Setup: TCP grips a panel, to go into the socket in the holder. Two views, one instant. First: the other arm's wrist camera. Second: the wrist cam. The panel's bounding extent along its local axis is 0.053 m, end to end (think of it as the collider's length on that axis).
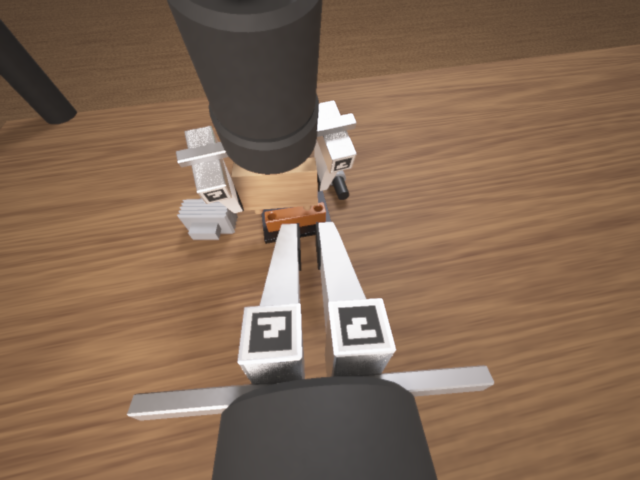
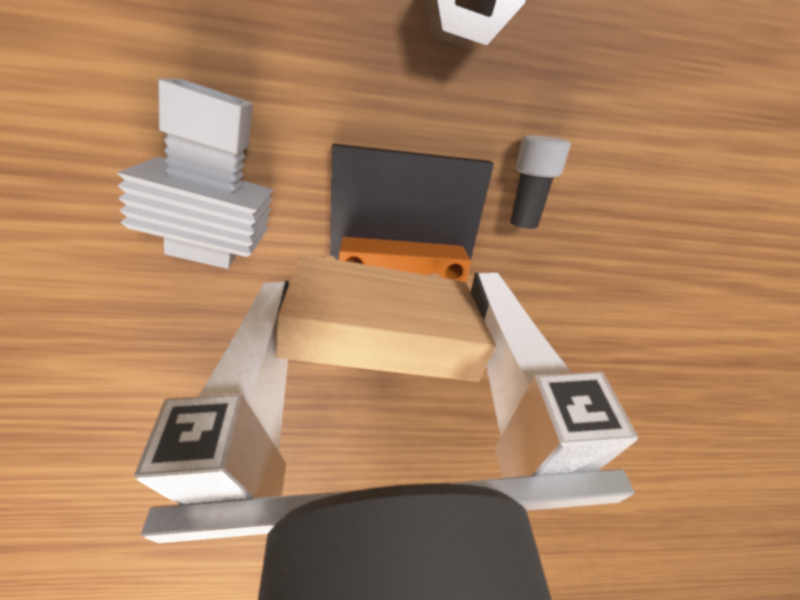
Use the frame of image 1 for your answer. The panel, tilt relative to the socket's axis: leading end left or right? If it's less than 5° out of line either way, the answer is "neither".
neither

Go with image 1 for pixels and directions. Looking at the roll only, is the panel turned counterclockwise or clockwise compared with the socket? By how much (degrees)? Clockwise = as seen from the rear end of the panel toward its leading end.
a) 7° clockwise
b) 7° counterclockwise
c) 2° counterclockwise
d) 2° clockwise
a

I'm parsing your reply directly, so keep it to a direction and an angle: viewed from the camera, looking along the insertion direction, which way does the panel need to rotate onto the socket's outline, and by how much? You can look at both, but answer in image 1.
counterclockwise 7°

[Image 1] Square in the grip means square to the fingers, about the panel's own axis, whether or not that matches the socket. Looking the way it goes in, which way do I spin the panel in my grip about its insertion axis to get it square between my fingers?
Counterclockwise
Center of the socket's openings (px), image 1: (295, 211)
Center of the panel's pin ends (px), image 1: (283, 209)
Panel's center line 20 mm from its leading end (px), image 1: (280, 195)
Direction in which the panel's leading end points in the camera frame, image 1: [0.01, 0.53, 0.85]
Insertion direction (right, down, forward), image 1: [0.01, 0.53, 0.85]
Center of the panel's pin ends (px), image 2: (381, 271)
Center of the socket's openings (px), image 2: (405, 269)
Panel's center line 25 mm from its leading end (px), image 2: (384, 303)
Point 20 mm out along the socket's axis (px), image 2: (409, 291)
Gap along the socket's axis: 5.7 mm
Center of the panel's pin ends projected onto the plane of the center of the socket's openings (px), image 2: (381, 266)
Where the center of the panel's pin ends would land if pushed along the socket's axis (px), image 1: (283, 213)
